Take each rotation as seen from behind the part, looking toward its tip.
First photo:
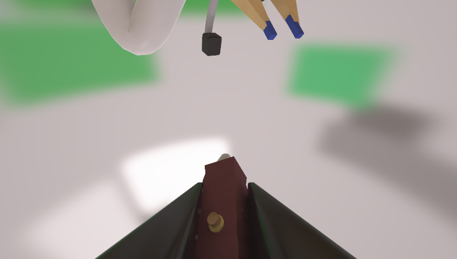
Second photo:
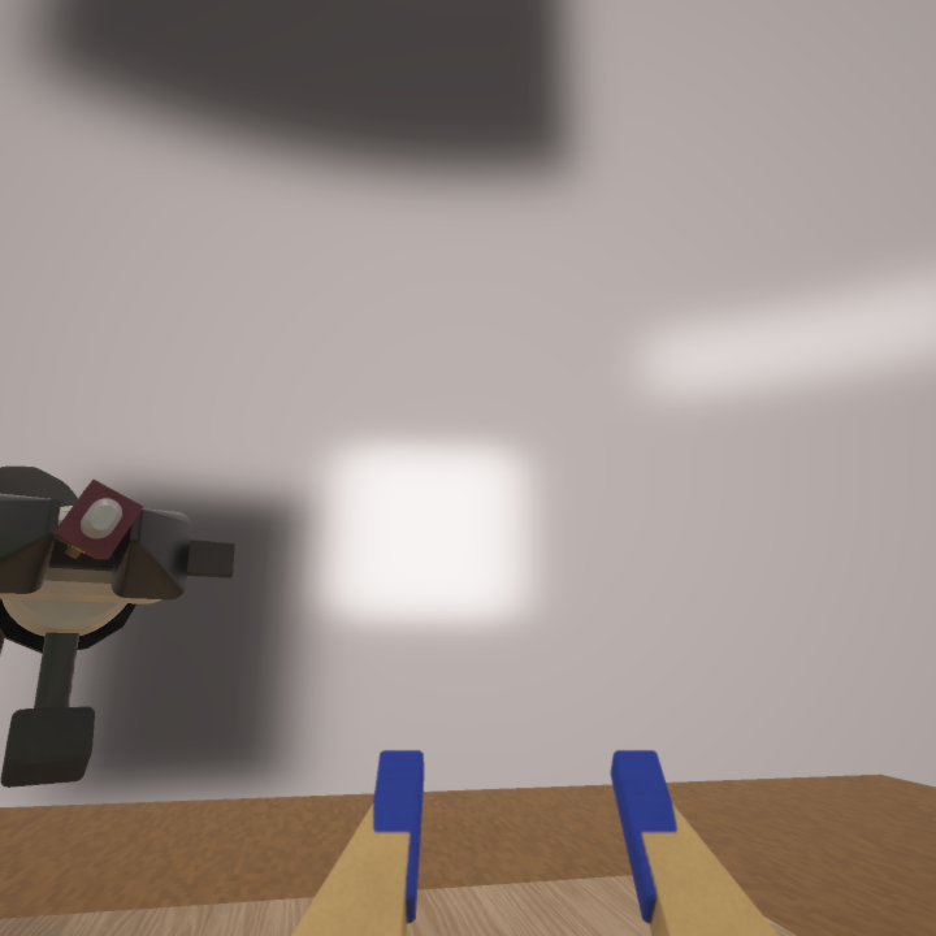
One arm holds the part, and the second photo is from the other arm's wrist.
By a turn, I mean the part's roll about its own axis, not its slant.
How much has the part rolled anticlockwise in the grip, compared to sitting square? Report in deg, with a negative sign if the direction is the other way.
24
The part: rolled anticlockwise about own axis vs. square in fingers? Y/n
Yes
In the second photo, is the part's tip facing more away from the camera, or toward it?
Toward
